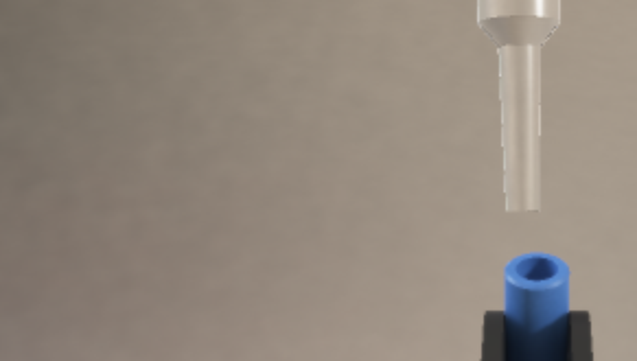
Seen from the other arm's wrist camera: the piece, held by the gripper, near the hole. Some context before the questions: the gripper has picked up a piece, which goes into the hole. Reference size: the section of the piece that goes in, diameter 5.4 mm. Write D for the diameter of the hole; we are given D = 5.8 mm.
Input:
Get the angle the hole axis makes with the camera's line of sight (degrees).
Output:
57

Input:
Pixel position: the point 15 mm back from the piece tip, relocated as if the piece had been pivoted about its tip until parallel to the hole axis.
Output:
[521, 100]

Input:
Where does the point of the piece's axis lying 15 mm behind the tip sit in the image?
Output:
[520, 91]

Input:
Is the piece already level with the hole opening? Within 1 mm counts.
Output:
no

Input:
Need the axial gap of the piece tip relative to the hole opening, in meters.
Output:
0.009

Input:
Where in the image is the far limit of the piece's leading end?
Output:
[522, 210]

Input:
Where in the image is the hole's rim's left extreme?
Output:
[515, 268]

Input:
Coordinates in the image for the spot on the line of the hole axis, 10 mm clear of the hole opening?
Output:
[537, 203]

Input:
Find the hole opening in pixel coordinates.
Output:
[536, 268]

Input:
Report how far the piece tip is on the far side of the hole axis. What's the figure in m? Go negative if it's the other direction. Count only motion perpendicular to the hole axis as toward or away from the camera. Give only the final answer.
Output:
0.000

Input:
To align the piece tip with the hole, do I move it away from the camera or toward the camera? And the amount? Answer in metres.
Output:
0.000 m

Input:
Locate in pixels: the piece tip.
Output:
[522, 210]

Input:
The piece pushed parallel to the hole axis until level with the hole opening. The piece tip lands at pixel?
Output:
[523, 268]

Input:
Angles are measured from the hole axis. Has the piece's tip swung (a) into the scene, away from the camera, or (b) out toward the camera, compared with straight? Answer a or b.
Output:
b

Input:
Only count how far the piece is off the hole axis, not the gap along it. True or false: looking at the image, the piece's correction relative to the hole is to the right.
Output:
True

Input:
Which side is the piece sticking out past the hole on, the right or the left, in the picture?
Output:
left
